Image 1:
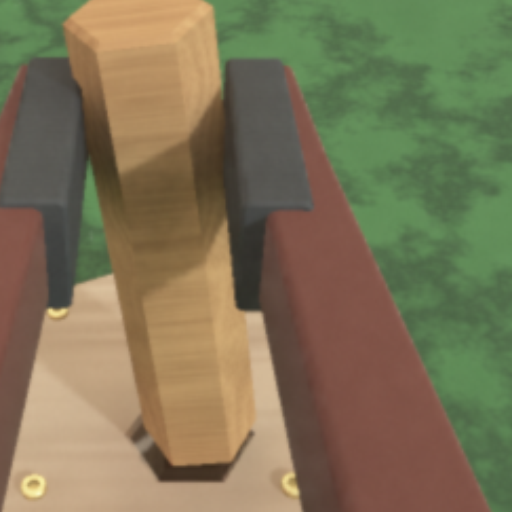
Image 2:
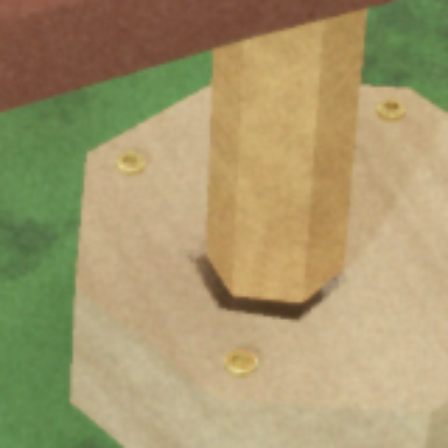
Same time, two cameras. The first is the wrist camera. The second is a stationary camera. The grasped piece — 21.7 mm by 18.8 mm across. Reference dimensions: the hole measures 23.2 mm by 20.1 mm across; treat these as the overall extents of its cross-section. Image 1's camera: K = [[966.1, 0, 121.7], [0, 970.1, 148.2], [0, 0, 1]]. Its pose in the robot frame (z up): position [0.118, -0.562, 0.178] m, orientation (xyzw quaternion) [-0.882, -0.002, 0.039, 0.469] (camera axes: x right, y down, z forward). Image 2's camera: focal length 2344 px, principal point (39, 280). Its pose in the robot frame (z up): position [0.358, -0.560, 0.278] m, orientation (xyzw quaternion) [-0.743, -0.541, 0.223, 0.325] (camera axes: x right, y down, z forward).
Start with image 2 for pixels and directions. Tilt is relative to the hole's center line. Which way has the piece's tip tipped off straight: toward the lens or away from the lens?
Toward the lens, by 4°.
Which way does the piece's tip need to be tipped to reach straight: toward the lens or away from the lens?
Away from the lens, by 4°.
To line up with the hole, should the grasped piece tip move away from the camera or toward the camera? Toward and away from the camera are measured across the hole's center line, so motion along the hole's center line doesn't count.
Away
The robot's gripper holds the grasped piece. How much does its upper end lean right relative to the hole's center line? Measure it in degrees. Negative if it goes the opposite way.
-3
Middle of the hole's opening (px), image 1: (189, 434)
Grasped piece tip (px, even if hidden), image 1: (200, 426)
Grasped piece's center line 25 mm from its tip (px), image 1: (186, 334)
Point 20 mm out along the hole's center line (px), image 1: (186, 361)
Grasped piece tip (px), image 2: (274, 265)
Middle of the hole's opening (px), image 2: (267, 267)
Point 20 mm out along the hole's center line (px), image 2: (279, 170)
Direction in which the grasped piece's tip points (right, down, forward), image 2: [0.01, 0.77, 0.63]
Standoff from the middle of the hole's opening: 2.3 mm
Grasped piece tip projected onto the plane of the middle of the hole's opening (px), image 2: (272, 276)
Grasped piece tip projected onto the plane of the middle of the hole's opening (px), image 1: (200, 434)
